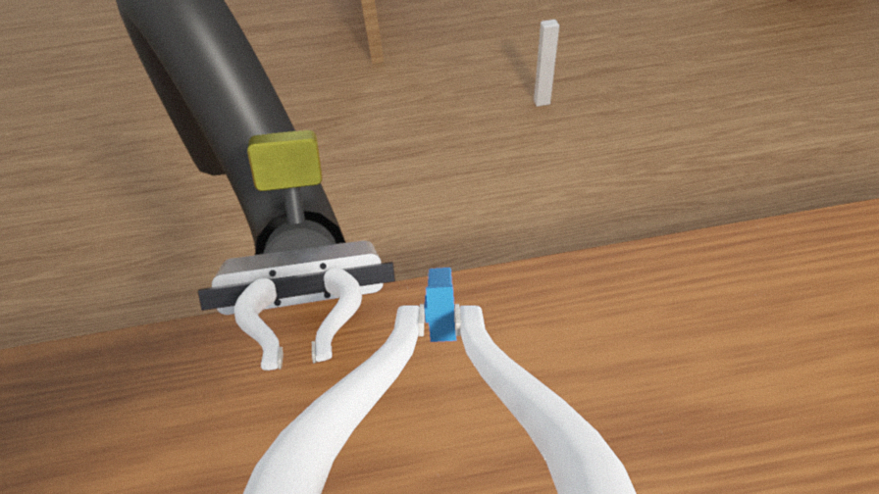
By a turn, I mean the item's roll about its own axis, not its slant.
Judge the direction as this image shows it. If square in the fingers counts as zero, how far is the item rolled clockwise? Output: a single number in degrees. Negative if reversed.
-4
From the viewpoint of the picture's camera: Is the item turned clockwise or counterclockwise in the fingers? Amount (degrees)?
Counterclockwise, 4°
